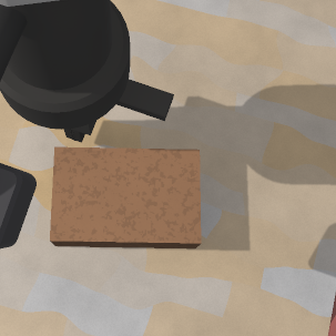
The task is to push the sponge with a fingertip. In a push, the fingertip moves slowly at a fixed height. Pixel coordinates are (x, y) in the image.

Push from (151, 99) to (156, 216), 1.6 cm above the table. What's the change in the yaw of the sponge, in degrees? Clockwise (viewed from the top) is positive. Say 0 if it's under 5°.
42
